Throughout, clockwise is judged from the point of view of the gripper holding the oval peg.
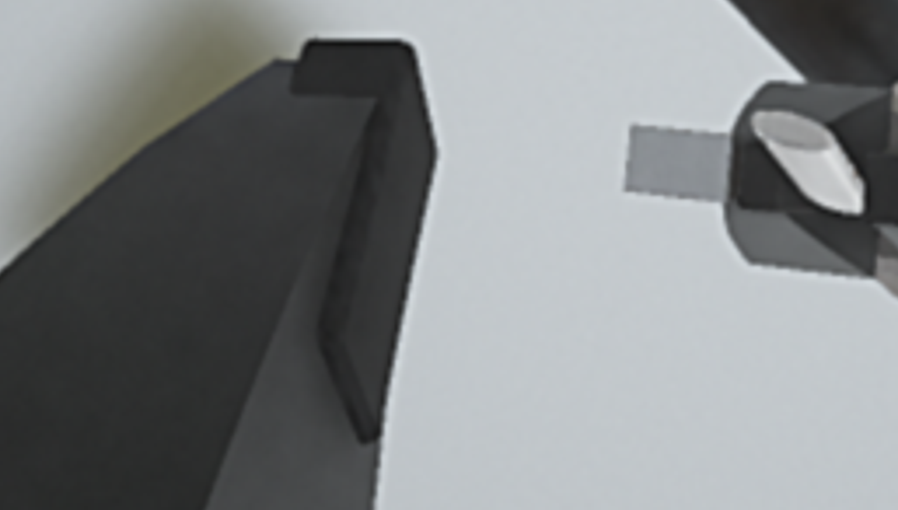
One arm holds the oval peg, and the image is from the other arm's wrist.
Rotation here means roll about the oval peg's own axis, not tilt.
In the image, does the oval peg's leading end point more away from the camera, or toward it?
Toward
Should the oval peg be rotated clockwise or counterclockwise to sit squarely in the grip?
Clockwise
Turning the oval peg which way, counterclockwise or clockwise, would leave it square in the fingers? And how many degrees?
Clockwise, 13°
